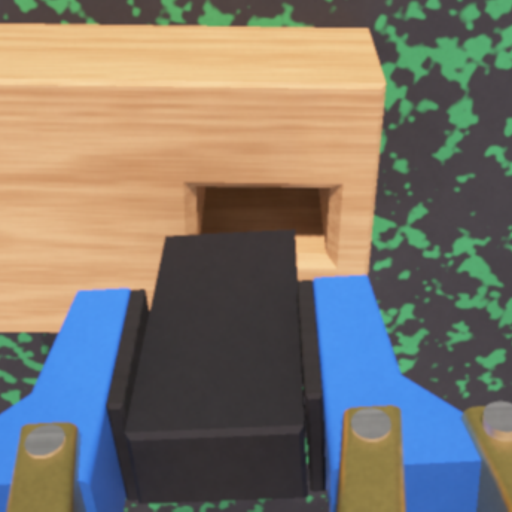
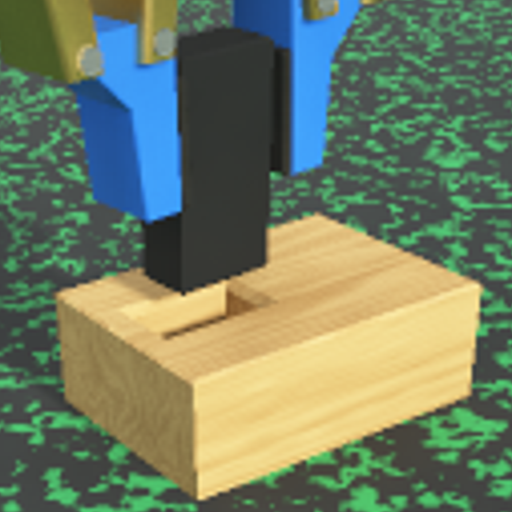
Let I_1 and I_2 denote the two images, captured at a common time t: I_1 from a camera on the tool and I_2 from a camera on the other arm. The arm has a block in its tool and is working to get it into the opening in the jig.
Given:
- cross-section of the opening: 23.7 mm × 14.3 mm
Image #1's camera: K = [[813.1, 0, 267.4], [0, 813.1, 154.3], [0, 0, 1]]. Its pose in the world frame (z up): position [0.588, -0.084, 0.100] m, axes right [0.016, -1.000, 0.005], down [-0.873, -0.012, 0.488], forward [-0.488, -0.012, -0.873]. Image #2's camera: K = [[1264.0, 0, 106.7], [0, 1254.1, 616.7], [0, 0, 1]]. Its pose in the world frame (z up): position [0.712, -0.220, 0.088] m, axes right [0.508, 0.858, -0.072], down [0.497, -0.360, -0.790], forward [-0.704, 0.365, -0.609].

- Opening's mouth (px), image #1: (262,226)
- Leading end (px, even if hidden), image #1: (233,261)
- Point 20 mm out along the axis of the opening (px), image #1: (262,298)
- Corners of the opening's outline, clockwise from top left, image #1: (195,192), (331,193), (326,259), (197,258)
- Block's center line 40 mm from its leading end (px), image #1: (220,436)
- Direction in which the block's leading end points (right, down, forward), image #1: [0.00, -0.47, 0.88]
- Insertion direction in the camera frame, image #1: [0.00, -0.49, 0.87]
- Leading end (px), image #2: (205,272)
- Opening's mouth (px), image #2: (198,305)
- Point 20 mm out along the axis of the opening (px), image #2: (195,210)
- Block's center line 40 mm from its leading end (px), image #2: (205,72)
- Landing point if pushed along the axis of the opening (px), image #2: (206,292)
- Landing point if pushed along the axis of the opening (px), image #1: (234,246)

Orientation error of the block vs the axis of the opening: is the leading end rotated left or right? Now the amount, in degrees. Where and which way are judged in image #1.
Right, 1 degree

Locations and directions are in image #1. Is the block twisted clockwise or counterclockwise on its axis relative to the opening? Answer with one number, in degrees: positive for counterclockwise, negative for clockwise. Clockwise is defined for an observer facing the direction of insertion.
5

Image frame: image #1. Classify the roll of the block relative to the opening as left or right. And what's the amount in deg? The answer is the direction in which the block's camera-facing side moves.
Left, 5 degrees

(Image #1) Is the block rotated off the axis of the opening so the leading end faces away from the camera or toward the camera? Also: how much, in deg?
Away, 1 degree

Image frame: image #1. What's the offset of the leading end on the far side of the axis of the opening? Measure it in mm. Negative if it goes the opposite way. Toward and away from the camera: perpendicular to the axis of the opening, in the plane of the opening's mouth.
4.5

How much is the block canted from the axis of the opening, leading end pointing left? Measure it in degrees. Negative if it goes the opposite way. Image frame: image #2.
1
